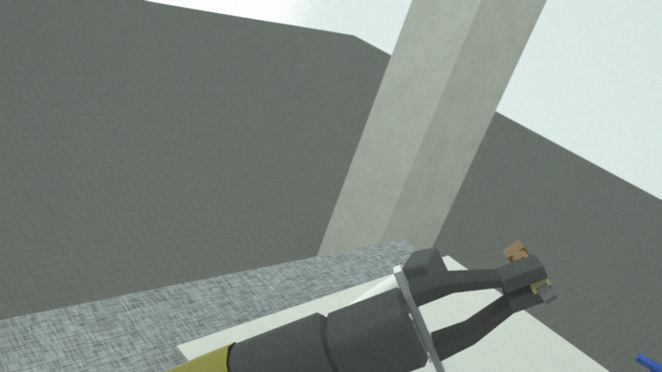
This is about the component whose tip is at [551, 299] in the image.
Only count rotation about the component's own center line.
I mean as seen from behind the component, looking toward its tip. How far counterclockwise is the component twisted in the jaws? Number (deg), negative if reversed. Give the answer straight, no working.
-13.9

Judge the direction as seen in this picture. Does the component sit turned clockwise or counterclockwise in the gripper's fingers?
counterclockwise
